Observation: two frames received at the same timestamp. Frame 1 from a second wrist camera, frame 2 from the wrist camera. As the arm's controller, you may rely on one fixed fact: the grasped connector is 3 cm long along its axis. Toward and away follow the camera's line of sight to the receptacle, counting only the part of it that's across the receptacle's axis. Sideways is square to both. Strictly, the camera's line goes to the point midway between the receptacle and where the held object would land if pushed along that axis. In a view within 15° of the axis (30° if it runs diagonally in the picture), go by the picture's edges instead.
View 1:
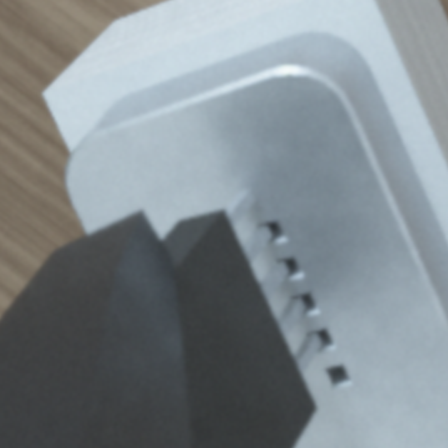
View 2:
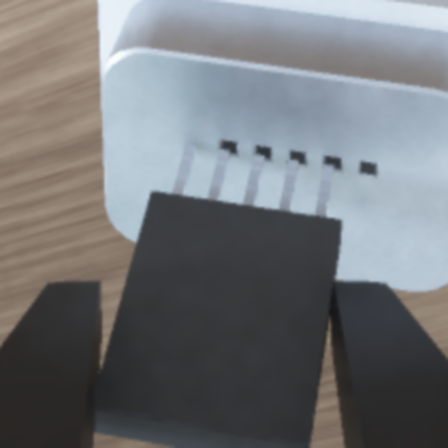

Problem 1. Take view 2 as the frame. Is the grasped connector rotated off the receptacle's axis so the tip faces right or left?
Left
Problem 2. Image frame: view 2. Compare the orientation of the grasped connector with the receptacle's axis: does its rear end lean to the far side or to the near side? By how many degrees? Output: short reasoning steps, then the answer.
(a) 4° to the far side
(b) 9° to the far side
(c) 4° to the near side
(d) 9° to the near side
If it were straight, the grasped connector would be seen about 43° from end-on
It's seen about 52° from end-on
Its rear end leans 52 - 43 = 9° to the far side, so its tip points to the near side
Final answer: b
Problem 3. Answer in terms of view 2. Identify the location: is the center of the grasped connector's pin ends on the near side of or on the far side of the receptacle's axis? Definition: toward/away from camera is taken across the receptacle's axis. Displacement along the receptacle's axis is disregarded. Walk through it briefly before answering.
View 2: tip at (258, 158), receptacle at (297, 159)
View 1: tip at (281, 268), receptacle at (304, 304)
Let g be the gap along the axis, d the offset away from view 2's camera, and s the offset to the right in view 2
s ≈ -3.8 mm
In view 2 it looks 0.8 mm out along the axis: 0.68 g + 0.74 d + 0.01 s = 0.8
In view 1 it looks -3.0 mm across the axis (right is positive): -0.8 d + 0.6 s = -3.0
Solving: g = 0.3 mm, d = 0.9 mm
Final answer: Far side
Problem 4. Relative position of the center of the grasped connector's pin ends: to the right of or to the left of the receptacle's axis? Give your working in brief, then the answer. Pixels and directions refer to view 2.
Tip at (258, 158), receptacle at (297, 159)
Gap along the axis ≈ 0.3 mm
Pushed straight in, it lands at (259, 156)
Its miss has a component of 37.9 px left
Scale that way ≈ 10.06 px/mm
Offset = 37.9 / 10.06 = 3.8 mm
Final answer: Left
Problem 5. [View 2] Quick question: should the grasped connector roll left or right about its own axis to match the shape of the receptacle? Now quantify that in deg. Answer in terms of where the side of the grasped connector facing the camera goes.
0°
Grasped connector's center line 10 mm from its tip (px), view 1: (236, 330)
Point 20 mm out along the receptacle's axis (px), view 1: (250, 431)
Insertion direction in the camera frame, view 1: [0.28, -0.26, 0.93]
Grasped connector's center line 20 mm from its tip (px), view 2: (221, 332)
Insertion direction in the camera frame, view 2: [0.22, -0.53, 0.82]
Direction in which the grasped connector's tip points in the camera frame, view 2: [0.20, -0.67, 0.72]
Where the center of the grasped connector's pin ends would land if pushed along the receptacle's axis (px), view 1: (282, 266)
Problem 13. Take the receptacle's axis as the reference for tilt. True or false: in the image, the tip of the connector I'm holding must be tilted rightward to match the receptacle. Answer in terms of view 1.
False
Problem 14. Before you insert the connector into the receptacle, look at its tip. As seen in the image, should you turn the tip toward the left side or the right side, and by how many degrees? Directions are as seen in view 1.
The left side, 6 degrees
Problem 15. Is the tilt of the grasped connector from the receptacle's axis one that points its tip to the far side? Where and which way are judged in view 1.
No
